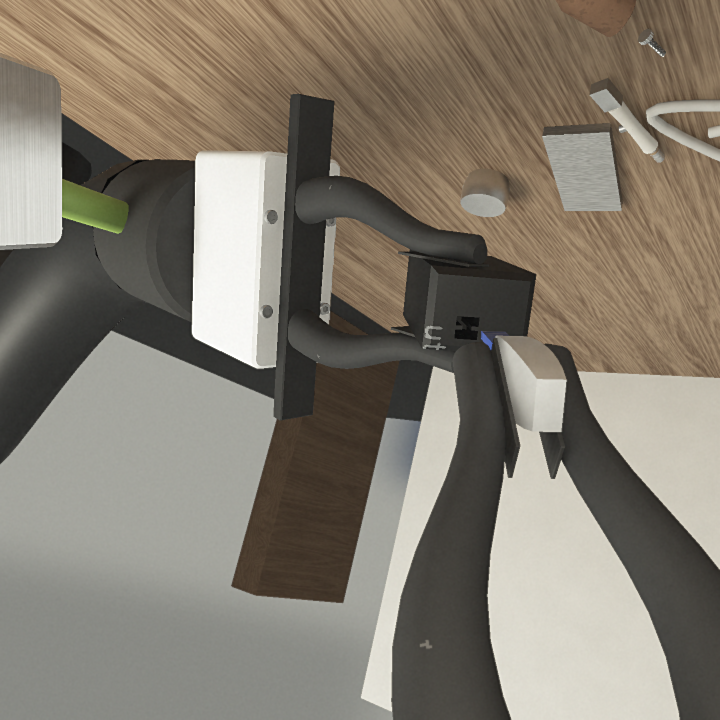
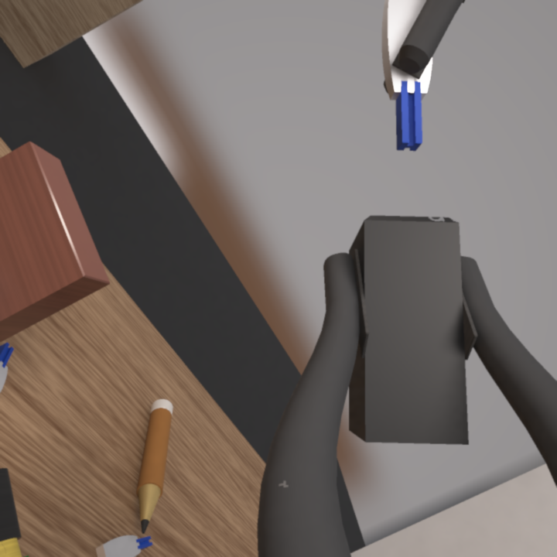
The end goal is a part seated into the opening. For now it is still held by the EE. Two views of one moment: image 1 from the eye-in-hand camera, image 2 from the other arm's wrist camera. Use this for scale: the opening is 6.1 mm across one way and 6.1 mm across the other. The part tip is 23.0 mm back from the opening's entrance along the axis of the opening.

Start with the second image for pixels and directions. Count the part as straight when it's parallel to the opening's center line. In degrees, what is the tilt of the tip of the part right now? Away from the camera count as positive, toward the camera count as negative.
+3°

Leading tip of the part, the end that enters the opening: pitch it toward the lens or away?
Toward the lens

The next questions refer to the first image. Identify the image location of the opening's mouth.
(466, 328)

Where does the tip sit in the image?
(492, 342)

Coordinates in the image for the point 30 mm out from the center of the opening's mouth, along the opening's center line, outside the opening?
(493, 355)

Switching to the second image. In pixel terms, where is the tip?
(409, 147)

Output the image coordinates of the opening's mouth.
(417, 228)

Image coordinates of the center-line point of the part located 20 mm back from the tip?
(407, 77)

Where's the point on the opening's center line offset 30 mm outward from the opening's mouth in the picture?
(414, 120)

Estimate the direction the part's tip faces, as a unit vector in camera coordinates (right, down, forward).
[-0.01, 0.99, -0.14]

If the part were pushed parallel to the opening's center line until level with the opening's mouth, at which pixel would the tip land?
(411, 229)

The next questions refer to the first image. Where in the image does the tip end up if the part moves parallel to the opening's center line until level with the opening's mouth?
(472, 323)

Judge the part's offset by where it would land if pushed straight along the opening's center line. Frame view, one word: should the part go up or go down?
down

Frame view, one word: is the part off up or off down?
up

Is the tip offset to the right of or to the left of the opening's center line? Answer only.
Right

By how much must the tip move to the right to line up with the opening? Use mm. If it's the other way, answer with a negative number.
-1

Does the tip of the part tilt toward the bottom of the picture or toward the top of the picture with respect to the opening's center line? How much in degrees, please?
1° down
